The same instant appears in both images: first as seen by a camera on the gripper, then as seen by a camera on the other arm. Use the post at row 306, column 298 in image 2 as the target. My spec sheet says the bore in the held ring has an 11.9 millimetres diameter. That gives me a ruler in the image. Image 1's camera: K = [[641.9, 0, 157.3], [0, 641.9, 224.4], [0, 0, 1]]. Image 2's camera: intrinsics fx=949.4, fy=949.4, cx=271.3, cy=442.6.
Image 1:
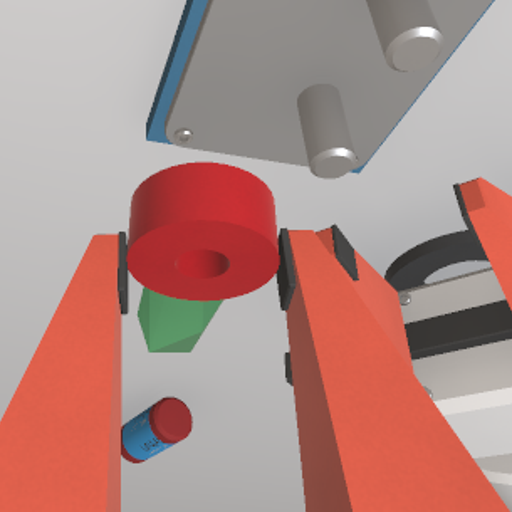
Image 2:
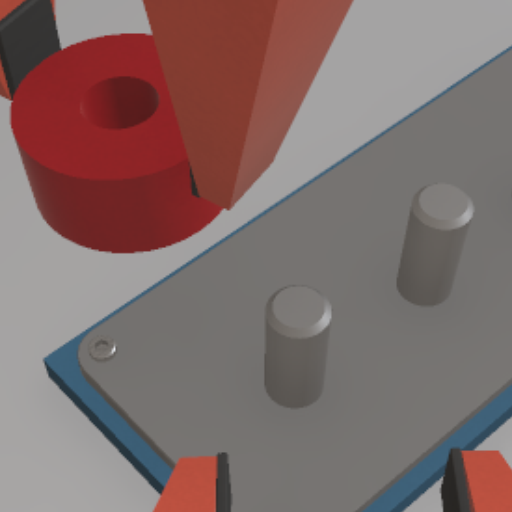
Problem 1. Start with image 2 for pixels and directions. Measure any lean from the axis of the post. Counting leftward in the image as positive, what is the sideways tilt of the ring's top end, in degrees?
2°

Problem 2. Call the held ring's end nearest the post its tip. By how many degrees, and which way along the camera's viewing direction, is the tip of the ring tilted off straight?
2° toward the camera

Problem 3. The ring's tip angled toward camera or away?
toward

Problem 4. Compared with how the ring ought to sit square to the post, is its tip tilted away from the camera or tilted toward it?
Toward it

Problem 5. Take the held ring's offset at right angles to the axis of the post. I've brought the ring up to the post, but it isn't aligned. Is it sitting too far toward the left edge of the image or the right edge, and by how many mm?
The left edge, 26 mm

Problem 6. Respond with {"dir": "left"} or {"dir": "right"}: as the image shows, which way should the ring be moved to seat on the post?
{"dir": "right"}

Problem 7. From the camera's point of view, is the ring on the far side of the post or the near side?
The far side

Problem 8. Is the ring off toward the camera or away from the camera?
away from the camera
